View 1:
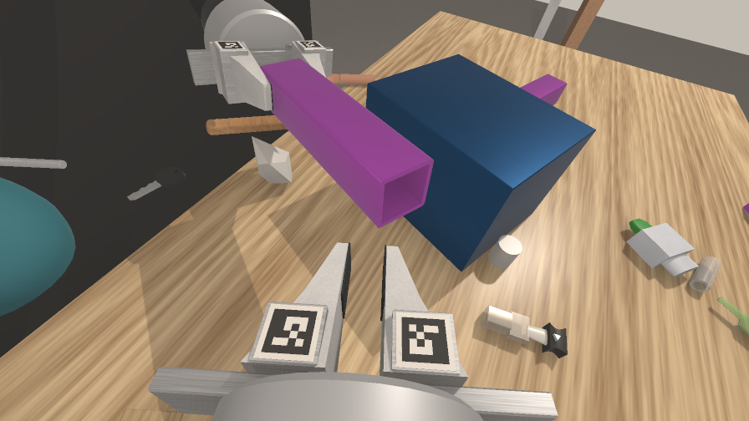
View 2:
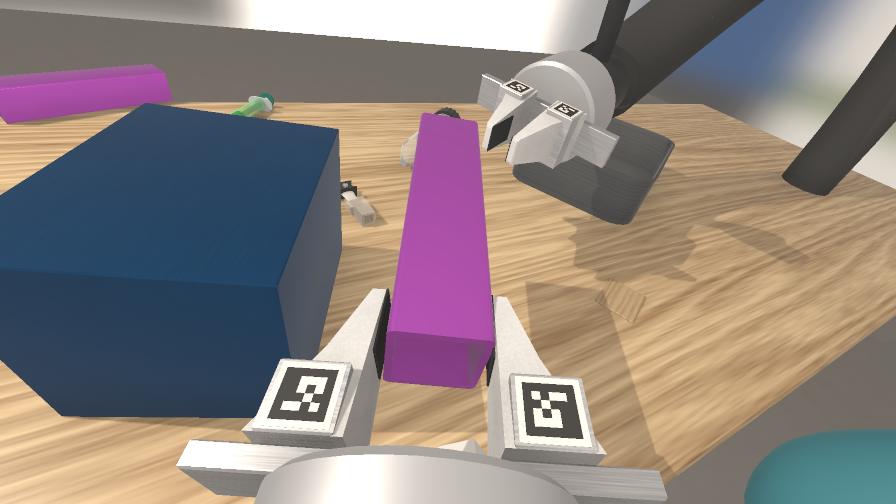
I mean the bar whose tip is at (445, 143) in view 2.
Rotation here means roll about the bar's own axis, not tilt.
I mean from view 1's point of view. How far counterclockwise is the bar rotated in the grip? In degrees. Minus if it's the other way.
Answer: 8
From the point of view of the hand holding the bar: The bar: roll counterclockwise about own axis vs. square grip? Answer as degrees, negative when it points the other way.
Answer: -8
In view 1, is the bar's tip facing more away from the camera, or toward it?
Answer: toward
